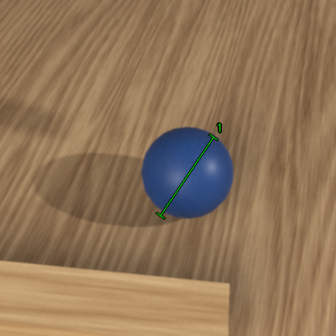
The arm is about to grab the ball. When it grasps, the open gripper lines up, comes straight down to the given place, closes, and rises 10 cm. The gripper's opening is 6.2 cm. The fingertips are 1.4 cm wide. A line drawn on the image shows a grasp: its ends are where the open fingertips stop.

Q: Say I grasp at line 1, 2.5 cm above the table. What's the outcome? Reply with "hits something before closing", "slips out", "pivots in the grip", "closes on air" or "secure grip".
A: secure grip
